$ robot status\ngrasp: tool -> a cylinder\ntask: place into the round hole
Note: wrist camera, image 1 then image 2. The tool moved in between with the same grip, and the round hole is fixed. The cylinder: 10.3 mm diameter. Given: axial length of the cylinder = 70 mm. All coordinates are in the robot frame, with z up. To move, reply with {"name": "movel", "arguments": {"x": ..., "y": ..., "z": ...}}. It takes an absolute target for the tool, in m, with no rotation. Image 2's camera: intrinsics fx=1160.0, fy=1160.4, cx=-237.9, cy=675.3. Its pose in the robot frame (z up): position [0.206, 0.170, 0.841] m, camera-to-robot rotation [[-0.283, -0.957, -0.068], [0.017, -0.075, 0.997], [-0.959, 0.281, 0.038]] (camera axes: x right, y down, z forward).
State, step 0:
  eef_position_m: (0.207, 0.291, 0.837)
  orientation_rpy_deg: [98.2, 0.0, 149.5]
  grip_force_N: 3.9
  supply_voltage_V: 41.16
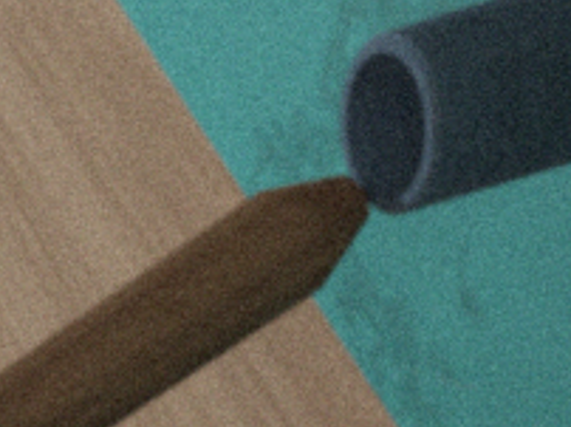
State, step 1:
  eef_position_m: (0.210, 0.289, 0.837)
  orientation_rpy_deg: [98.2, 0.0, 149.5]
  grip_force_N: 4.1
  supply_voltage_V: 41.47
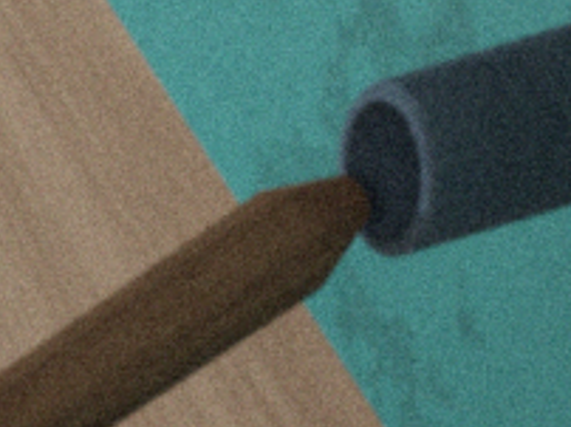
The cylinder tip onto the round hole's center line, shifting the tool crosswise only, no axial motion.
{"name": "movel", "arguments": {"x": 0.211, "y": 0.286, "z": 0.837}}

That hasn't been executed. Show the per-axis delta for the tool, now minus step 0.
(0.003, -0.002, 0.000)

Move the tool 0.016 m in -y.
{"name": "movel", "arguments": {"x": 0.210, "y": 0.273, "z": 0.837}}
